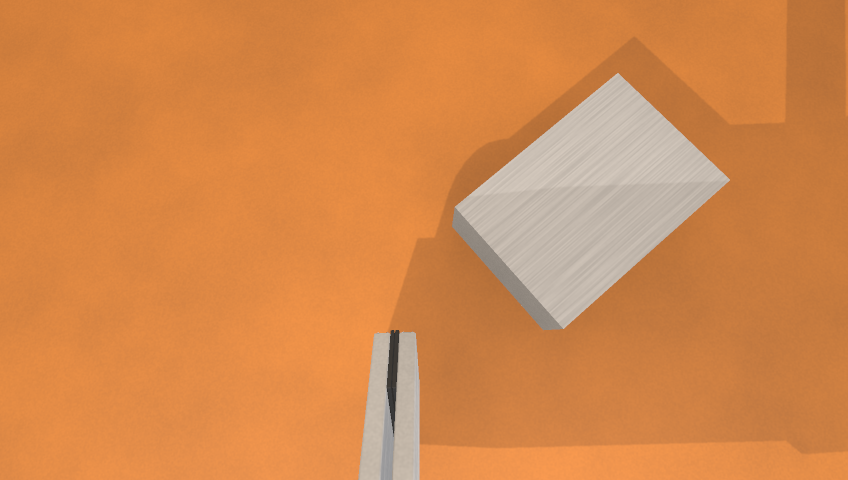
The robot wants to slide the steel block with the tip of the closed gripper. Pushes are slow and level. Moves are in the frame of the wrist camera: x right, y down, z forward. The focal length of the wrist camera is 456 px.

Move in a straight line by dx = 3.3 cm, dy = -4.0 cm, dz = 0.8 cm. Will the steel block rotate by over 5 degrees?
Yes

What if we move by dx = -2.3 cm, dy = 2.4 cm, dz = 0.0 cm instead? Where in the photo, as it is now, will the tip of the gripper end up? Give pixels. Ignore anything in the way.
(309, 450)

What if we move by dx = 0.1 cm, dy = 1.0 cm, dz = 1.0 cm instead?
(404, 385)

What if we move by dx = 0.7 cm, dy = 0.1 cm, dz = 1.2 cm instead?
(424, 349)
